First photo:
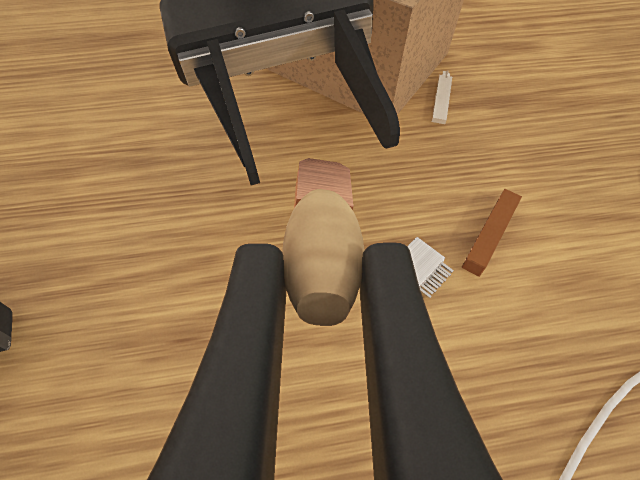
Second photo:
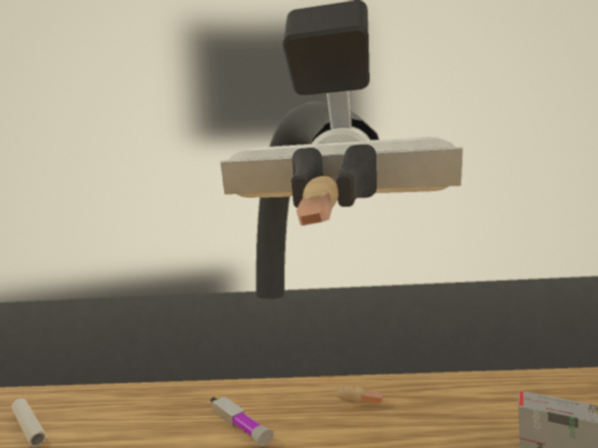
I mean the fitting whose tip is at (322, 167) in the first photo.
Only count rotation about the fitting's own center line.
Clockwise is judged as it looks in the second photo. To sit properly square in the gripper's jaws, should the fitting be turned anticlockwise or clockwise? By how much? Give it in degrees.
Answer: 10 degrees clockwise
